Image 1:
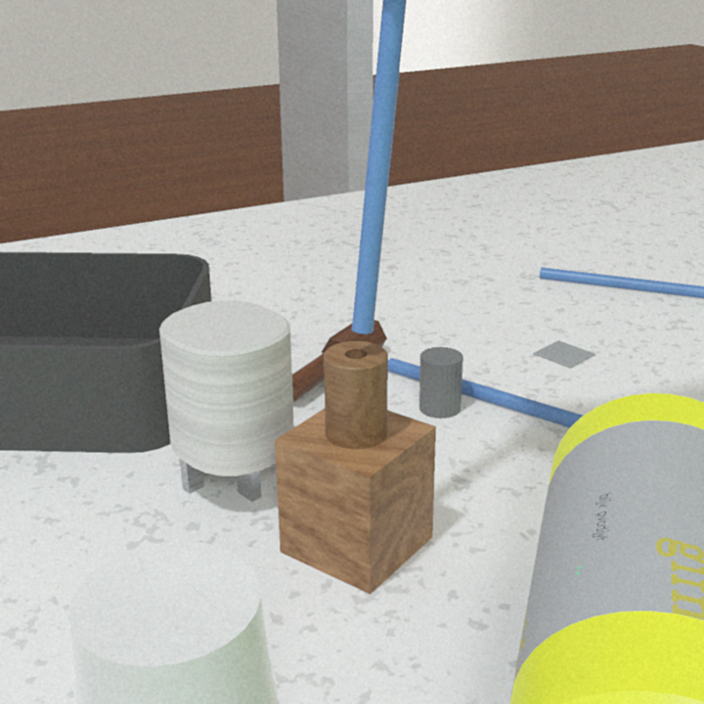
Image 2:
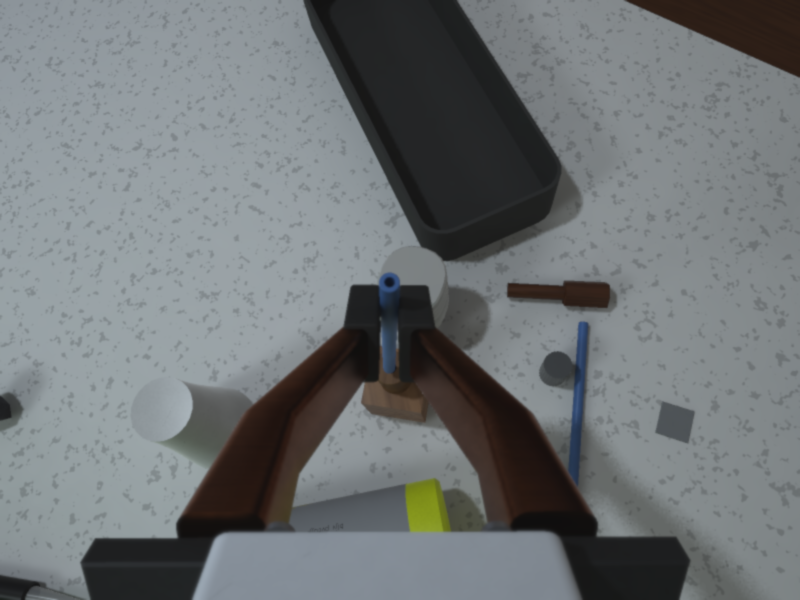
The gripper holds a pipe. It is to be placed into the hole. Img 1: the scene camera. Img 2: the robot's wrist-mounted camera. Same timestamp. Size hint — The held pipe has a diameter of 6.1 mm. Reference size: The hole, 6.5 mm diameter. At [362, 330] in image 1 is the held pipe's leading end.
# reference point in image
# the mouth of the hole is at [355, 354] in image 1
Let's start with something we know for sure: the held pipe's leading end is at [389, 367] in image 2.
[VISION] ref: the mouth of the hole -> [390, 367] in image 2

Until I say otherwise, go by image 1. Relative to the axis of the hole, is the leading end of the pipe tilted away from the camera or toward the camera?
toward
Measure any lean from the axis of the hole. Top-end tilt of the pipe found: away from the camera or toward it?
The top end is tilted 5° away from the camera.
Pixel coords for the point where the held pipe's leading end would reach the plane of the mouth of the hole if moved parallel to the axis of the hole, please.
[362, 354]
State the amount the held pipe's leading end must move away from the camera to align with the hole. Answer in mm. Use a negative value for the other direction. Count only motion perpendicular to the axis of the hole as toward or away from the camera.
0
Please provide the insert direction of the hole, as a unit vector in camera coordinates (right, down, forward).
[0.01, 0.90, 0.43]
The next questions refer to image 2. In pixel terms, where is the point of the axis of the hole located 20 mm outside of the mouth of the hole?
[385, 358]
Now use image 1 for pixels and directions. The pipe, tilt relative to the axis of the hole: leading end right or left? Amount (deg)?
left, 5°
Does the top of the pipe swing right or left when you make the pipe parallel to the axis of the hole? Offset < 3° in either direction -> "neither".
left
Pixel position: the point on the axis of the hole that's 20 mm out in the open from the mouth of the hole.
[355, 288]
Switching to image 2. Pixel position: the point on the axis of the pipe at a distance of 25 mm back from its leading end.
[389, 357]
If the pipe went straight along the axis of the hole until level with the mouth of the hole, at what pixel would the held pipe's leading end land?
[391, 371]
